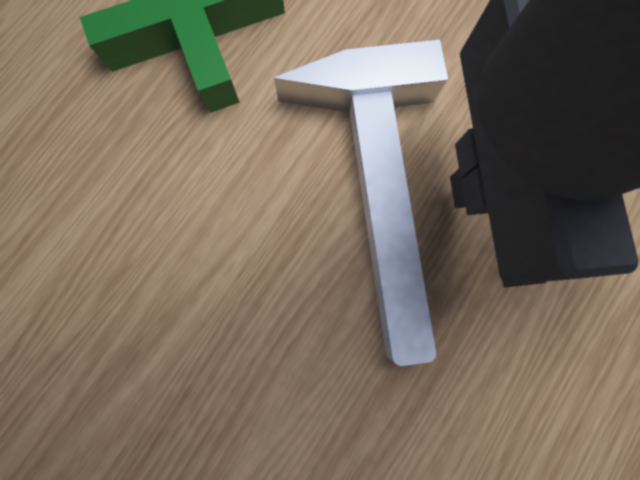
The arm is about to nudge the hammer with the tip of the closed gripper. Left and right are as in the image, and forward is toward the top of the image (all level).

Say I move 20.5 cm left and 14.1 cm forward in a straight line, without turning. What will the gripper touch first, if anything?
The hammer
